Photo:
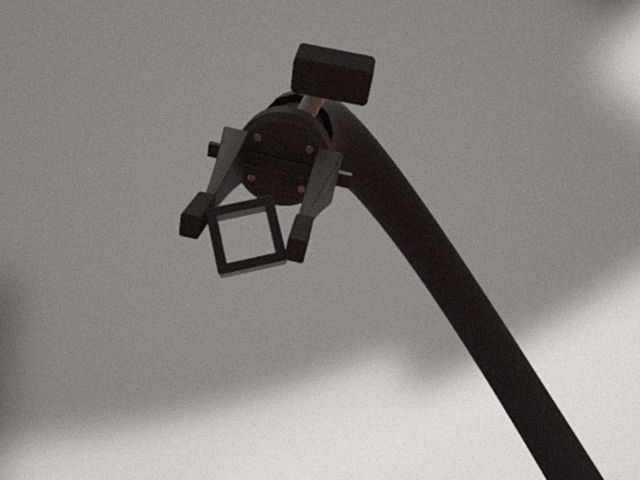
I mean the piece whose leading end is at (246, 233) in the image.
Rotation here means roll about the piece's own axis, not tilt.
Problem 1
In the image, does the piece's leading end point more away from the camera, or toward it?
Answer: toward

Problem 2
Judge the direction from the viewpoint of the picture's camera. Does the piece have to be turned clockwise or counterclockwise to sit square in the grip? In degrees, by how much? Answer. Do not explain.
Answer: 26° clockwise

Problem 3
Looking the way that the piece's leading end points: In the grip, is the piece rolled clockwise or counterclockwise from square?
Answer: clockwise

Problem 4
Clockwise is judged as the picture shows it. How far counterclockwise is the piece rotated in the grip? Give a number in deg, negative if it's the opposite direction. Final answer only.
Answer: +26

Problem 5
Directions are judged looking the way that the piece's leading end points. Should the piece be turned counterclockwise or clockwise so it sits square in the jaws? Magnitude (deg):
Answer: 26° counterclockwise
